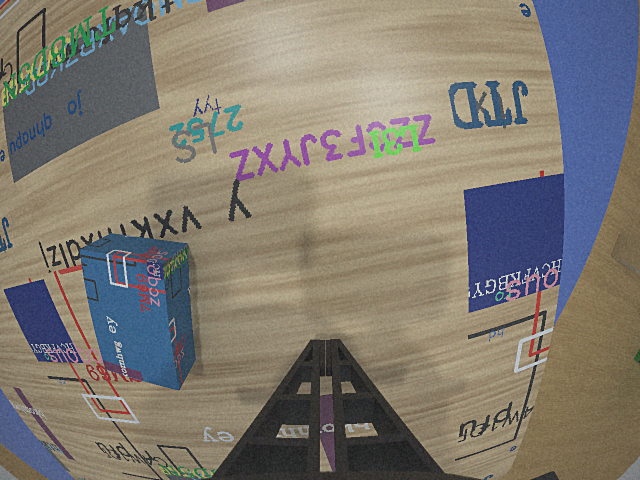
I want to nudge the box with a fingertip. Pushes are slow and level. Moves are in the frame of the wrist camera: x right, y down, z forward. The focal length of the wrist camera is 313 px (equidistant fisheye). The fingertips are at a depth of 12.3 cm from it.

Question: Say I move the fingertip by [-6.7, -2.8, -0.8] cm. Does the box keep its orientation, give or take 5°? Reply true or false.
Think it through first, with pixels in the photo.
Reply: The push goes from [325, 343] to [158, 274].
In the photo, it goes mostly left.
The center of mass is at [140, 312].
The push's line passes above the center of mass.
Pushing left, above the center of mass, turns it counterclockwise.
Answer: false
